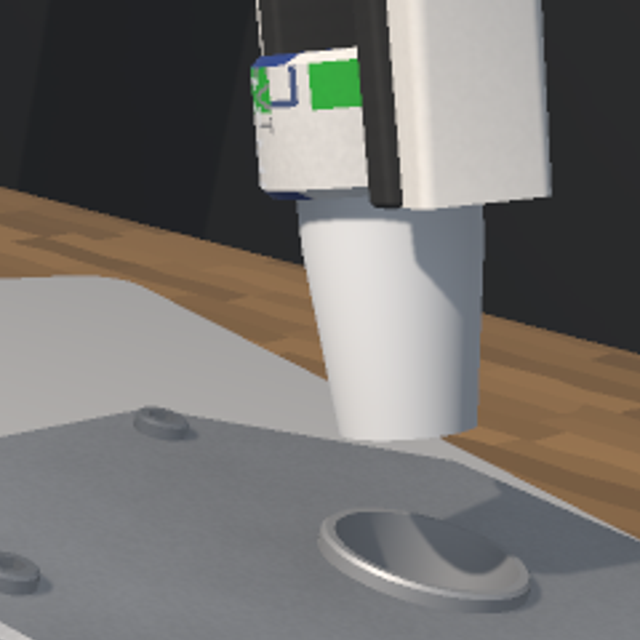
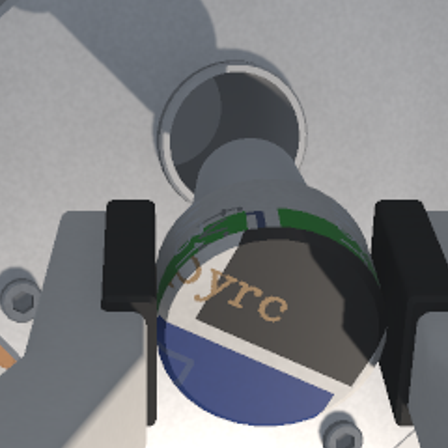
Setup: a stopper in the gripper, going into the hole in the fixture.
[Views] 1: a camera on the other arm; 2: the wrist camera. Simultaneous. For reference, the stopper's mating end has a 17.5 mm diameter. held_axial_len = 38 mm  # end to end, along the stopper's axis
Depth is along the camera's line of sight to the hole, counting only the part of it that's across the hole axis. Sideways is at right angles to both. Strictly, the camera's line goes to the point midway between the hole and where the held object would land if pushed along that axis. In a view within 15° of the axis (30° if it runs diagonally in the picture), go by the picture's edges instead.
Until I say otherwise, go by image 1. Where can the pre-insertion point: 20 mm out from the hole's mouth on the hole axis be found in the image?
(477, 361)
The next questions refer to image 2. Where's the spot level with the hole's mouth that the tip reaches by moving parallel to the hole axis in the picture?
(221, 172)
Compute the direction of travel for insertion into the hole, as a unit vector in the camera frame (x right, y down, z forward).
[-0.24, -0.24, 0.94]
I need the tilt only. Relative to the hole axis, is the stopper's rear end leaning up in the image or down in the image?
Down
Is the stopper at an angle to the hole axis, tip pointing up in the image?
Yes
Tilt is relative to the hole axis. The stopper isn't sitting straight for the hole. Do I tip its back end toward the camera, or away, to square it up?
Away
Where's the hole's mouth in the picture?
(235, 140)
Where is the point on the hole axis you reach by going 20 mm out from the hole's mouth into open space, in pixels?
(284, 161)
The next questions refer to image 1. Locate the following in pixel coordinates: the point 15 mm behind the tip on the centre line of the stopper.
(395, 277)
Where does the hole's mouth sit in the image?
(426, 549)
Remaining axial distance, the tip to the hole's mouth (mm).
11.5 mm
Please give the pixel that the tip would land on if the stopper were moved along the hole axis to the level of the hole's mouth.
(379, 536)
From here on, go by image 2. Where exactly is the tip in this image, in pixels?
(248, 186)
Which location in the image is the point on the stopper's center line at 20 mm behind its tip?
(259, 257)
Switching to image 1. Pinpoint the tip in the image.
(408, 429)
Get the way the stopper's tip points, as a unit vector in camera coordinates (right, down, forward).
[0.10, 0.99, 0.08]
